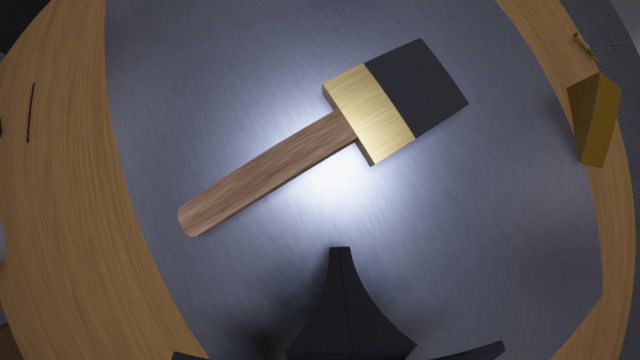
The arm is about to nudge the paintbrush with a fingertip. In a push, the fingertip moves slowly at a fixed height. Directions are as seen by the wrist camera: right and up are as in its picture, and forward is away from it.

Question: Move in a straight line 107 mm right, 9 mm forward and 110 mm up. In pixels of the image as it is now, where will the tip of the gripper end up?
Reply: (491, 76)

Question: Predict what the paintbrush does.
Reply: It slides along with almost no turn.

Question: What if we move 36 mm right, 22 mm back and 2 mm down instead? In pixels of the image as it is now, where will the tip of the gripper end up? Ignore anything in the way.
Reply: (420, 270)
